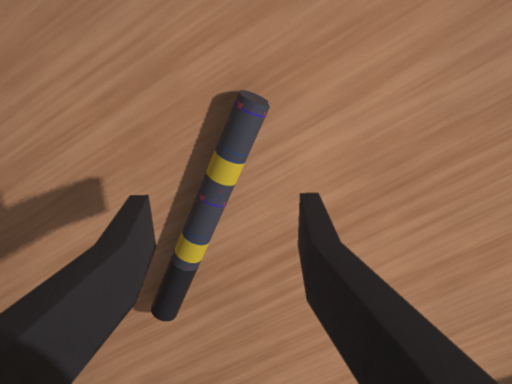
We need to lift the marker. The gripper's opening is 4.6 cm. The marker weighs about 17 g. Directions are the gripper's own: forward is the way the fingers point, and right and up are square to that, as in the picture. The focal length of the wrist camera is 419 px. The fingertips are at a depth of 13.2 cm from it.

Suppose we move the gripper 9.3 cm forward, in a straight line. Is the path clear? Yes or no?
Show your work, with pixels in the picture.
Path of the gripper's tip: (225, 221) to (236, 126)
Height above the table: 8.5 cm to -0.8 cm
After 8.5 cm, a finger hits the table at (282, 112).
Answer: No
